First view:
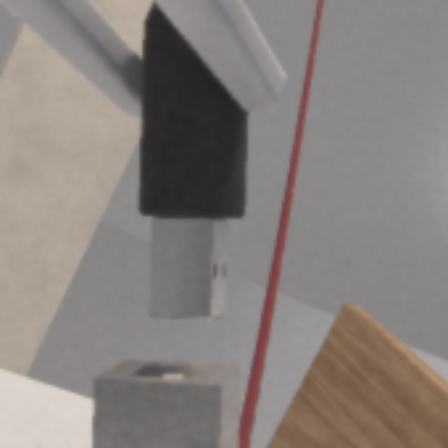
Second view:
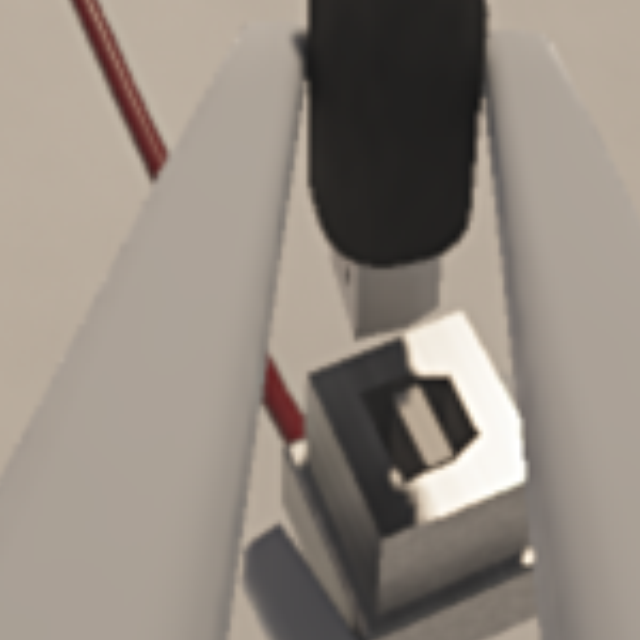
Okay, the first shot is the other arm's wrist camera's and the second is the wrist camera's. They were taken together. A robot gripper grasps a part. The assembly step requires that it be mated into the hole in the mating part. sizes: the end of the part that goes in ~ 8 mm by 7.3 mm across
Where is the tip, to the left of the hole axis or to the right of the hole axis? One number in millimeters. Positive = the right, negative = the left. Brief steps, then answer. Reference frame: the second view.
Tip at (385, 289), hole at (423, 420)
Gap along the axis ≈ 5.4 mm
Pushed straight in, it lands at (383, 325)
Its miss has a component of 48.0 px to the left
Scale that way ≈ 12.32 px/mm
Offset = 48.0 / 12.32 = 3.9 mm
Answer: -3.9
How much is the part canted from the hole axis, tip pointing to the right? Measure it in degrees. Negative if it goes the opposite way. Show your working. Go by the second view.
Tip at (385, 289)
30 mm back along its center line: (395, 43)
If it were straight, that would be at (400, 54)
The difference has a component of 6.5 px to the left
At about 14.09 px/mm, that's 6.5 / 14.09 = 0.5 mm
Its back end leans asin(0.5 / 30) = 1° that way, so its tip points to the right
Answer: 1
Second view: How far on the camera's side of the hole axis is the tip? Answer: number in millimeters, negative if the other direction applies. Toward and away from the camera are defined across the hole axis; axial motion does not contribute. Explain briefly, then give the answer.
The second view: tip at (385, 289), hole at (423, 420)
The first view: tip at (189, 316), hole at (170, 371)
Let g be the gap along the axis, d the offset away from the second view's camera, and s the offset to the right in the second view
s ≈ -3.9 mm
In the second view it looks 9.4 mm out along the axis: 0.48 g + 0.88 d + 0.02 s = 9.4
In the first view it looks 6.7 mm out along the axis: 0.99 g + 0.12 d - 0.1 s = 6.7
Solving: g = 5.4 mm, d = 7.8 mm
Answer: -7.8
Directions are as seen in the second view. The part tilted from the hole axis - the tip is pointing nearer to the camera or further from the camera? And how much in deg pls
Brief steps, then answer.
If it were straight, the part would be seen about 32° from end-on
It's seen about 34° from end-on
Its back end leans 34 - 32 = 2° further from the camera, so its tip points nearer to the camera
Answer: 2° nearer
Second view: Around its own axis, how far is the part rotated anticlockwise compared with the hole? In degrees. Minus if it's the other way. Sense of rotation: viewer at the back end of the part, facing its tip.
-9
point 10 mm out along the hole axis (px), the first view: (171, 284)
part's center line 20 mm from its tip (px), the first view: (194, 150)
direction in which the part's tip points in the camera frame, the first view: [-0.03, 1.00, 0.04]
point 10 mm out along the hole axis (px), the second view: (430, 353)
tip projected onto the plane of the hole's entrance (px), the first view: (188, 361)
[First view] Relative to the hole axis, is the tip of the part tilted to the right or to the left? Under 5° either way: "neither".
neither
